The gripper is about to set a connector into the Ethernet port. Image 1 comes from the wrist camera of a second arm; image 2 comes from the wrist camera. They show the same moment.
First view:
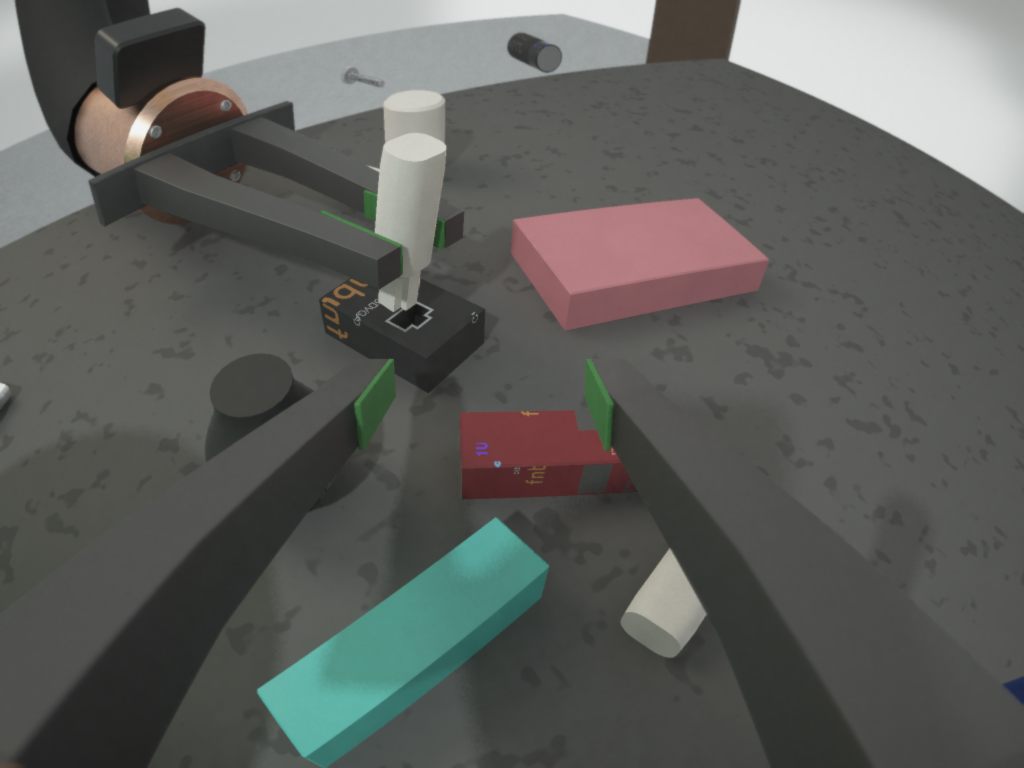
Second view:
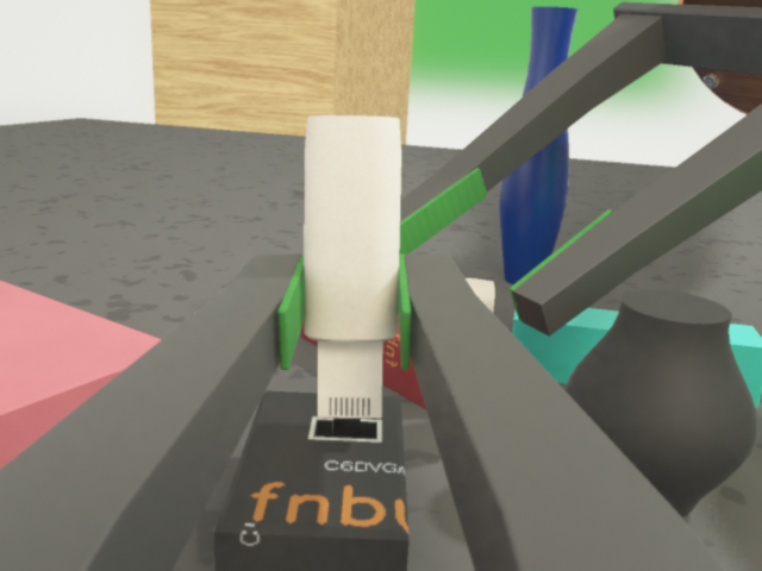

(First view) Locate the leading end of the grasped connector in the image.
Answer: (398, 298)

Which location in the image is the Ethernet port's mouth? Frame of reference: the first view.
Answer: (409, 315)

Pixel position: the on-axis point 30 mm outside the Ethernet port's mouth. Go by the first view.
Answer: (404, 235)

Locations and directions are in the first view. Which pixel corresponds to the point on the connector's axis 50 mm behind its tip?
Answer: (413, 158)

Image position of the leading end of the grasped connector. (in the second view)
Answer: (350, 412)

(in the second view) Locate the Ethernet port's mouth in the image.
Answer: (346, 429)

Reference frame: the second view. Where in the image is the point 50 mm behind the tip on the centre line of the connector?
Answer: (353, 140)

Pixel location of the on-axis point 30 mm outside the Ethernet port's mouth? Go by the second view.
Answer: (351, 281)

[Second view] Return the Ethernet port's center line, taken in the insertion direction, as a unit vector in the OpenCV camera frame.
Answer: [-0.05, 0.95, 0.30]

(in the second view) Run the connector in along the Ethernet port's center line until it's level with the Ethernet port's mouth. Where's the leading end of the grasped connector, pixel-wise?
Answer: (349, 439)

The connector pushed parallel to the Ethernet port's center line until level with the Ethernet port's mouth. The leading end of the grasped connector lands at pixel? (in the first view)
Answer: (399, 312)

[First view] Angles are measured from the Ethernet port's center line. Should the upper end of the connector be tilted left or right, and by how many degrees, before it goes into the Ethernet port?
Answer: Left, 8 degrees

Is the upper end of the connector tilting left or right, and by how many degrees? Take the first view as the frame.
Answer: Right, 8 degrees

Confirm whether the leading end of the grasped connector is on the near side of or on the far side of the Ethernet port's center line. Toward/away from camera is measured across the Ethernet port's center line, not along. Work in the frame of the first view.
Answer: Far side

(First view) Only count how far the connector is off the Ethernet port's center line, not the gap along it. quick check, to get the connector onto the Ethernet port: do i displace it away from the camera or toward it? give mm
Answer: toward the camera, 2.1 mm

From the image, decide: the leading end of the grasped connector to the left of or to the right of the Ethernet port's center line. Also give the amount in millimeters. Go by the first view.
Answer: Left, 3.1 mm

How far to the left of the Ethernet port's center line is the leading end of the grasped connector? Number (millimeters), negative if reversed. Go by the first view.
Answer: 3.1

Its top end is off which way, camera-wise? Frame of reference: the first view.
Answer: Toward the camera.

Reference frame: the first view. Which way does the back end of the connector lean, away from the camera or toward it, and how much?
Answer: Toward the camera, 5 degrees.
